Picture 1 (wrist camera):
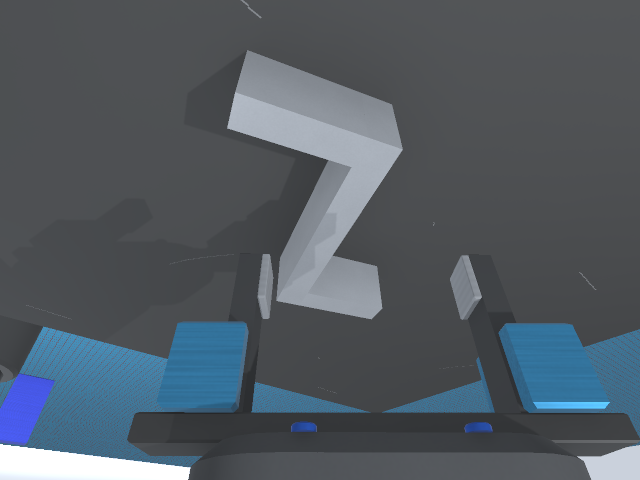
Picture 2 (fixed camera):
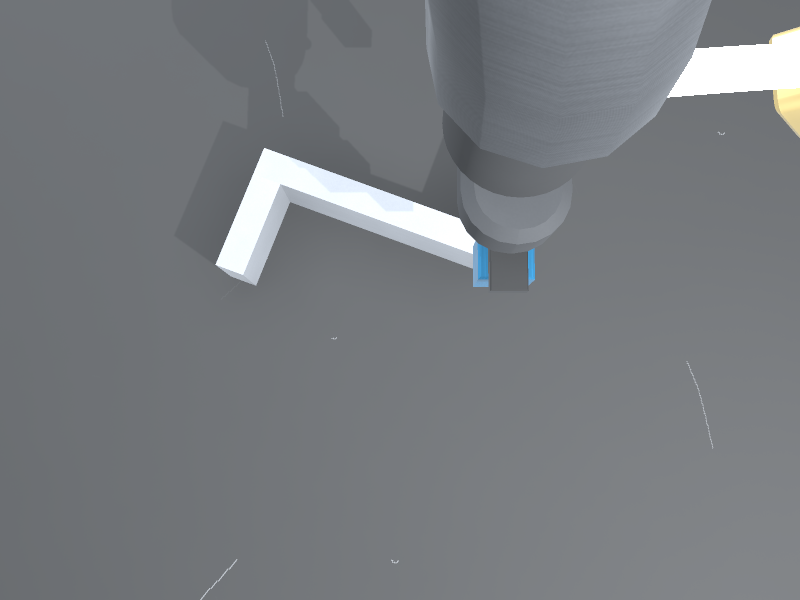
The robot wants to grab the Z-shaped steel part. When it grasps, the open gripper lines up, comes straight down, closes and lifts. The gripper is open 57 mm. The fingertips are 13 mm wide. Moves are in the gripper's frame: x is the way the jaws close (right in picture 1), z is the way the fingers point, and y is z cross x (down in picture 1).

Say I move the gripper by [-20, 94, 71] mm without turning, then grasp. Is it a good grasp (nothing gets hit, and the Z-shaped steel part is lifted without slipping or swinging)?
No

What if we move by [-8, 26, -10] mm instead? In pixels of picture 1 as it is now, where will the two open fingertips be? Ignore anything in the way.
[252, 333] and [415, 334]

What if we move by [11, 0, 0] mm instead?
[308, 265] and [491, 267]
